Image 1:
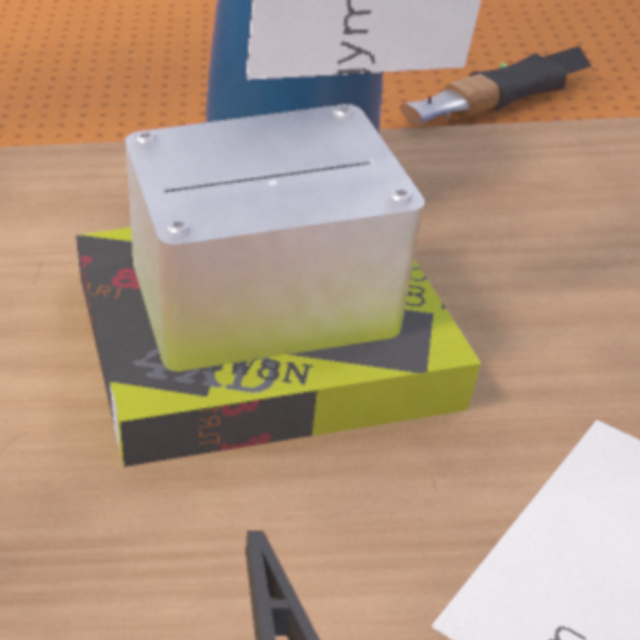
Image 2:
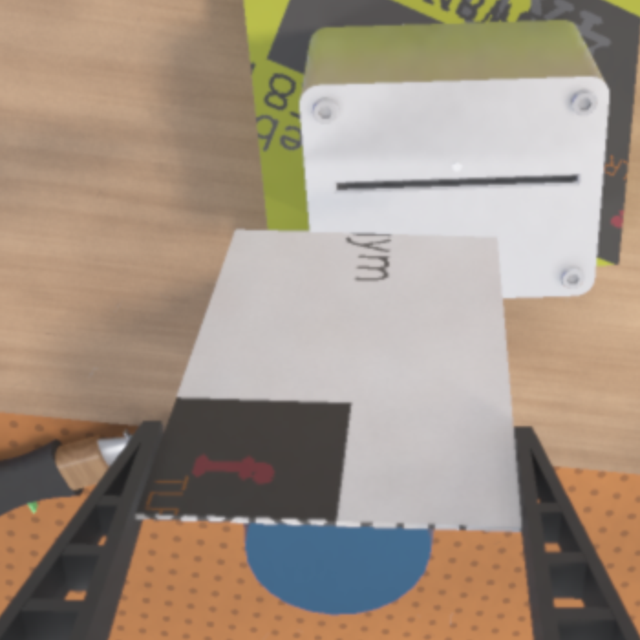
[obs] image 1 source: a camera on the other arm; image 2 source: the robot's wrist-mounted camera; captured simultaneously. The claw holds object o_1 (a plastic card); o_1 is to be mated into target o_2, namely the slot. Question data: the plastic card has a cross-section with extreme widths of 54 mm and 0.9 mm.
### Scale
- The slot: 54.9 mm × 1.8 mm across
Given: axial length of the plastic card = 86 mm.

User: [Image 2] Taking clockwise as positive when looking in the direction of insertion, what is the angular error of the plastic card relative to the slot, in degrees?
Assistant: 2°
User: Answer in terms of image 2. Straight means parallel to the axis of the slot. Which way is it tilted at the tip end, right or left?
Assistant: right
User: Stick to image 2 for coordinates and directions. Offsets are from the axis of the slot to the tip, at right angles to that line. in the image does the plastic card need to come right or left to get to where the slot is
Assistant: right
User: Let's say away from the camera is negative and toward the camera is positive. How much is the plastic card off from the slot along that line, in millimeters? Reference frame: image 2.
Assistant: +2 mm
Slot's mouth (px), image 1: [268, 175]
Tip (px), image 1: [356, 72]
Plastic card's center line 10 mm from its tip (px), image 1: [363, 31]
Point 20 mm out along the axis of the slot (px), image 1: [272, 102]
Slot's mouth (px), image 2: [457, 183]
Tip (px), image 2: [366, 234]
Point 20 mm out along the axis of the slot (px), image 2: [462, 224]
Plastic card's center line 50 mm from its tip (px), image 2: [347, 374]
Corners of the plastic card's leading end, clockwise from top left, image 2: [242, 229], [490, 236], [490, 240], [242, 233]
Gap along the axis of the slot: 25 mm
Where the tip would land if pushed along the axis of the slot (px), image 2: [367, 182]
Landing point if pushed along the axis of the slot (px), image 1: [345, 166]
